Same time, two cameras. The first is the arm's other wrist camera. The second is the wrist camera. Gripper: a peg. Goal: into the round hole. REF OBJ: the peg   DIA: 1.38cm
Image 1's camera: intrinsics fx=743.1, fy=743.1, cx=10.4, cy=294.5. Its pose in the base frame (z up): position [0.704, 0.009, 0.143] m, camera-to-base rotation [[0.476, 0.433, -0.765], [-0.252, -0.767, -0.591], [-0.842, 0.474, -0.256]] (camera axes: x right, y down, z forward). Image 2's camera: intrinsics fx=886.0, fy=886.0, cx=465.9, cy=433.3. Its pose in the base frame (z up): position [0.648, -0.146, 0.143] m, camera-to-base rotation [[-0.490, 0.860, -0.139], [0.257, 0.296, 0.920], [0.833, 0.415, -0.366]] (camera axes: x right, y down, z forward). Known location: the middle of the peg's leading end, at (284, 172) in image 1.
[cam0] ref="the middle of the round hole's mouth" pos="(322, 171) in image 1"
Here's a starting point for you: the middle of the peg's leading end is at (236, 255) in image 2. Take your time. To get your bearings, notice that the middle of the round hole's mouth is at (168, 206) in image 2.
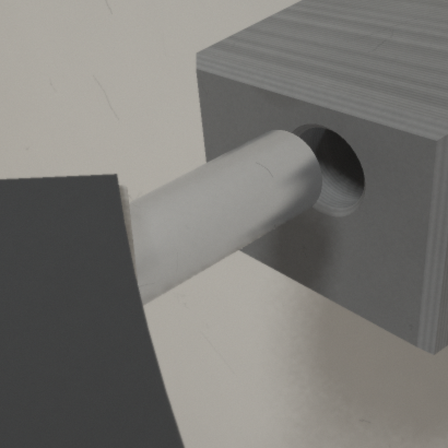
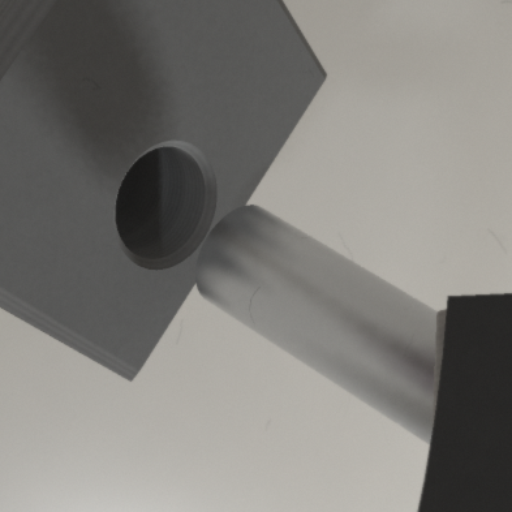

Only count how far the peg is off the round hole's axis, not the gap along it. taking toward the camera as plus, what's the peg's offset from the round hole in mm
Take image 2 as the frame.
-4 mm
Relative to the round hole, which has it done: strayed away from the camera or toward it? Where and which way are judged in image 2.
away
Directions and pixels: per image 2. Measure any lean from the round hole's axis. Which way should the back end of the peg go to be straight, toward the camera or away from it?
Toward the camera, by 4°.
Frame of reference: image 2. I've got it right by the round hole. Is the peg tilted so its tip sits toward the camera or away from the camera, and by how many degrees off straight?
Tip toward the camera, 4°
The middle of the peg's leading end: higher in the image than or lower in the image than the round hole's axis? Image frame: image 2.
lower
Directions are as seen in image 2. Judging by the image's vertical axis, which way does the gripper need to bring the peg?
Up
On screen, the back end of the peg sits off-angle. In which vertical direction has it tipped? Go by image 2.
Down
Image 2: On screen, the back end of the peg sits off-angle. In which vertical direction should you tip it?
Up
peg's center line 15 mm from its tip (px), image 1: (216, 209)
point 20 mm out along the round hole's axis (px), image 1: (230, 225)
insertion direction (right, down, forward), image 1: [0.84, -0.47, 0.26]
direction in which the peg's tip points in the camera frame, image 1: [0.82, -0.44, 0.37]
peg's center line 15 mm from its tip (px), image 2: (325, 310)
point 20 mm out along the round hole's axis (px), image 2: (288, 261)
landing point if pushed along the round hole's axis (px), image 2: (185, 231)
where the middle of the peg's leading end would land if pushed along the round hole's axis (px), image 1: (327, 147)
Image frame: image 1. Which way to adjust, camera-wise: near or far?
Far.
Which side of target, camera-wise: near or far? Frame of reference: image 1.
Near.
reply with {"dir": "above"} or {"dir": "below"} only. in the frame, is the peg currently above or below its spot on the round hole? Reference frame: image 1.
{"dir": "above"}
